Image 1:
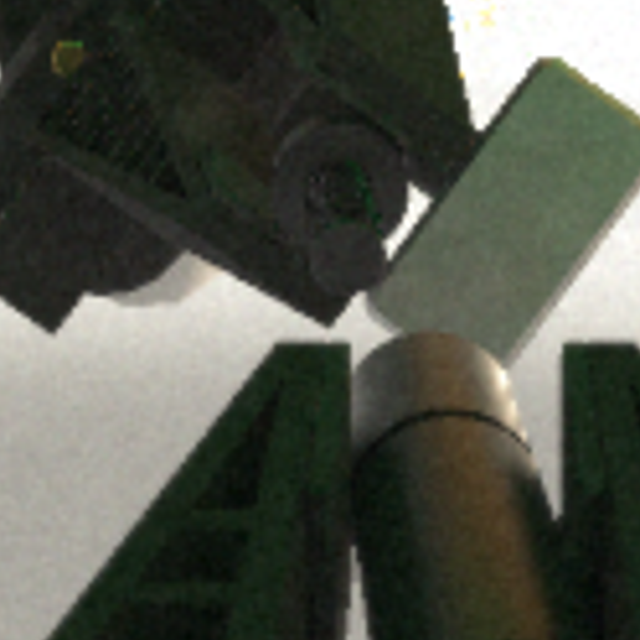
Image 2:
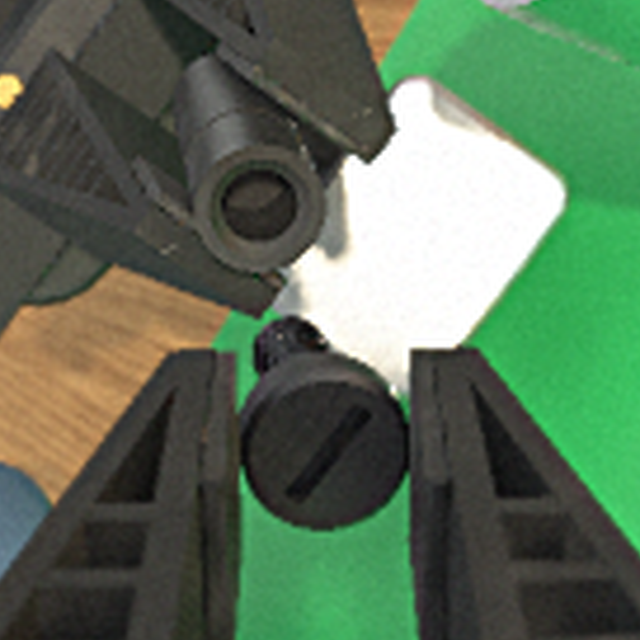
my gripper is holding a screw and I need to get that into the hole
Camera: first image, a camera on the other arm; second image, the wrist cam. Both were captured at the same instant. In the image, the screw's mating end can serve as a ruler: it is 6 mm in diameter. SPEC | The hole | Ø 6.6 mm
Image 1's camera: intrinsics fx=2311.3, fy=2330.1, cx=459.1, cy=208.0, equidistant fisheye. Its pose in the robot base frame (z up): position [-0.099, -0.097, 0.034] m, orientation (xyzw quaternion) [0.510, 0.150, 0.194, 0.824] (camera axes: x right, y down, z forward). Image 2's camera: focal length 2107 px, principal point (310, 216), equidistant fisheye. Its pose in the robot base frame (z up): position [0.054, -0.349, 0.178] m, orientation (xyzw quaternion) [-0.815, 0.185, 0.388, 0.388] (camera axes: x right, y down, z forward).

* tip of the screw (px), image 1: (347, 259)
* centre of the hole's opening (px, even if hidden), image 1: (426, 415)
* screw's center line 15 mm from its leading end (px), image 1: (341, 202)
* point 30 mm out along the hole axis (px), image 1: (391, 272)
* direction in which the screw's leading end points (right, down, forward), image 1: [0.08, 0.28, -0.96]
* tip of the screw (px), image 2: (289, 351)
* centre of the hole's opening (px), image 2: (260, 209)
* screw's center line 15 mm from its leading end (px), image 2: (314, 418)
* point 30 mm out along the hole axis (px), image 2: (296, 314)
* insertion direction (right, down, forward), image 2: [-0.11, -0.26, 0.96]
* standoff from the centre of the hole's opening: 24.8 mm
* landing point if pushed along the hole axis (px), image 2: (260, 260)
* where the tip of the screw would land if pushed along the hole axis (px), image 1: (369, 376)

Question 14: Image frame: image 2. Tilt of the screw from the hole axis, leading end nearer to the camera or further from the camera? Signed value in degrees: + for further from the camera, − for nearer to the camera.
1

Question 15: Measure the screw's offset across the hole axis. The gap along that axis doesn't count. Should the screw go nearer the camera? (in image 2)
Yes
